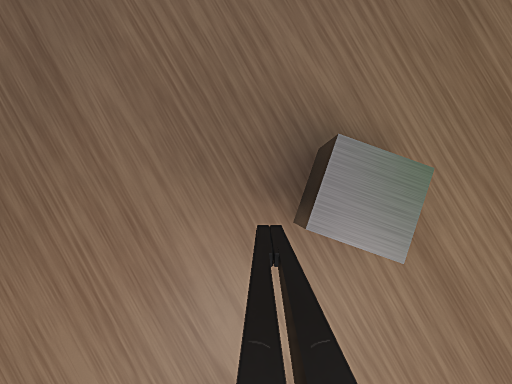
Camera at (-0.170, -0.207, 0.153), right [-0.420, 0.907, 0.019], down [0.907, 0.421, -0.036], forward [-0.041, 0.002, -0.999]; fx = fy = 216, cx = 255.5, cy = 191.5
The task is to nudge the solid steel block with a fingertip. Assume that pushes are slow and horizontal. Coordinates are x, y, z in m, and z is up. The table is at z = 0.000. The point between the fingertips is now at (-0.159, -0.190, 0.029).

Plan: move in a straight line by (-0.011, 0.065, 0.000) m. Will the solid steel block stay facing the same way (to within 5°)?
Yes
